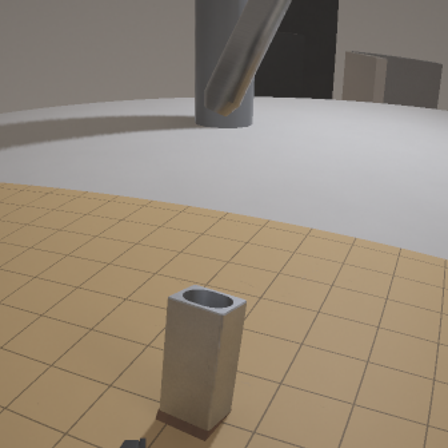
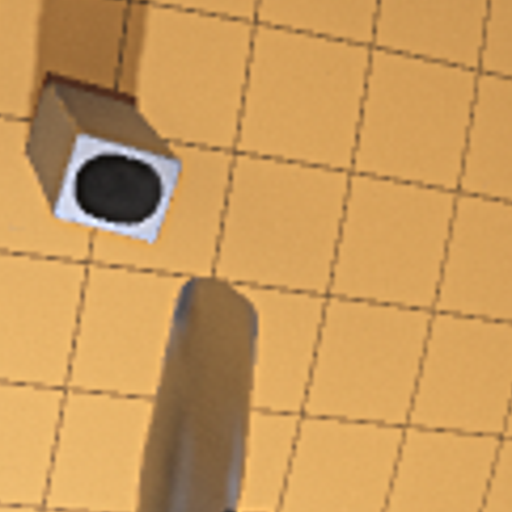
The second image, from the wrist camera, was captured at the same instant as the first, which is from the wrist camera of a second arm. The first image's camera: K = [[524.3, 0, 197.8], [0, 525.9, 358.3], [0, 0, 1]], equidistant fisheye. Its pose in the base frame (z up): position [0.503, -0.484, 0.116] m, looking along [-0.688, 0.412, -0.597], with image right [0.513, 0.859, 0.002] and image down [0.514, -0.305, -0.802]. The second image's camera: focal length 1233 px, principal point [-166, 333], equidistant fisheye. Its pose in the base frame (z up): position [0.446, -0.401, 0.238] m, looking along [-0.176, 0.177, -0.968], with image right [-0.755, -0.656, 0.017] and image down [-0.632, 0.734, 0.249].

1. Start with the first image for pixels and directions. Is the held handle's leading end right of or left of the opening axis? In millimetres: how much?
left, 3.4 mm
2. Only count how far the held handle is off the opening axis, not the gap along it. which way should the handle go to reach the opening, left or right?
right
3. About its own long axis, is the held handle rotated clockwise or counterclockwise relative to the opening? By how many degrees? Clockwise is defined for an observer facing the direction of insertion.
clockwise, 14.6 deg
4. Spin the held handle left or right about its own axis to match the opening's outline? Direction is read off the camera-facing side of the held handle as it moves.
right
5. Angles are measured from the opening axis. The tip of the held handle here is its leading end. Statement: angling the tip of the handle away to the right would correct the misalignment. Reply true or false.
true
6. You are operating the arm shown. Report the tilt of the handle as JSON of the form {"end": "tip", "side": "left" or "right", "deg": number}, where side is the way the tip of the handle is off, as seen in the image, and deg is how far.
{"end": "tip", "side": "left", "deg": 18.5}
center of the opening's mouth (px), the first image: [207, 298]
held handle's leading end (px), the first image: [215, 111]
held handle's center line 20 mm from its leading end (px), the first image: [247, 44]
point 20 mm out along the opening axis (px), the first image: [215, 231]
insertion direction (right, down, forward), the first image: [-0.10, 0.88, 0.47]
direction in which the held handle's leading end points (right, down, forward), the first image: [-0.41, 0.80, 0.45]
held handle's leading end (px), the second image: [219, 297]
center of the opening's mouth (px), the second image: [118, 189]
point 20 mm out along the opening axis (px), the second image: [143, 229]
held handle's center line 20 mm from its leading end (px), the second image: [208, 373]
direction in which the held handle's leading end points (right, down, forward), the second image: [0.33, -0.46, 0.82]
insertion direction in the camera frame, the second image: [0.03, -0.41, 0.91]
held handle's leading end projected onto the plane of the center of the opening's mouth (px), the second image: [135, 174]
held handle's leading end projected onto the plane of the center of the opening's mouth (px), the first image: [196, 299]
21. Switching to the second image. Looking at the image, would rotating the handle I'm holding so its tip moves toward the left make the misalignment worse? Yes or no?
No
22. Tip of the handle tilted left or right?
Right
